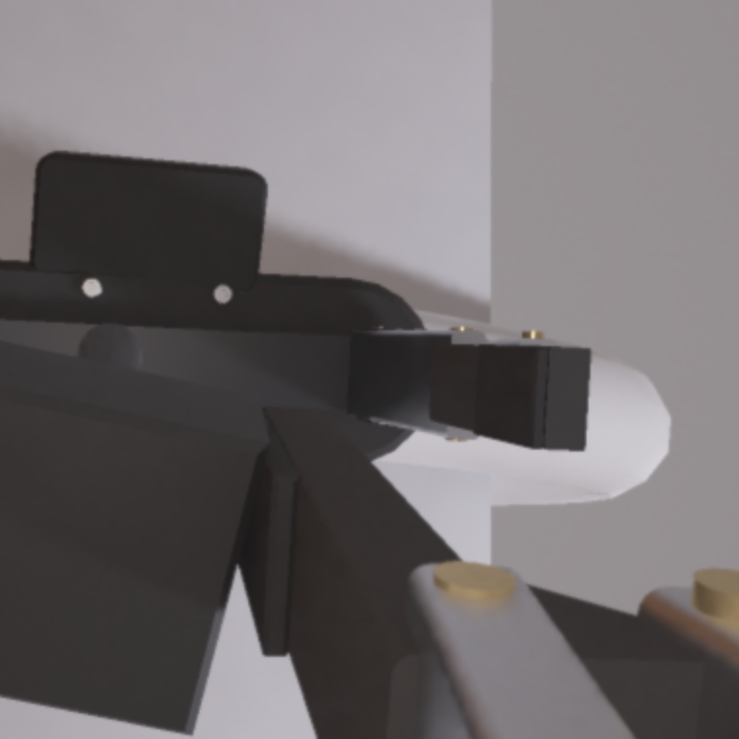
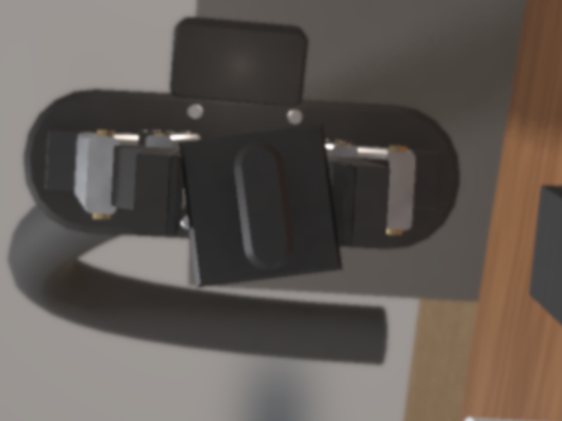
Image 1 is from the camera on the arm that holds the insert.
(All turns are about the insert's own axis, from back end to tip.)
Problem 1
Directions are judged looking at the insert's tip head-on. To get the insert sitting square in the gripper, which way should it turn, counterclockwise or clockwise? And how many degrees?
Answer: Clockwise, 10°
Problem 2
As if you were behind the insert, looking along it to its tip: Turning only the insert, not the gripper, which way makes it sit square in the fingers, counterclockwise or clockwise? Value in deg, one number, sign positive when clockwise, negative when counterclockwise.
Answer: -10
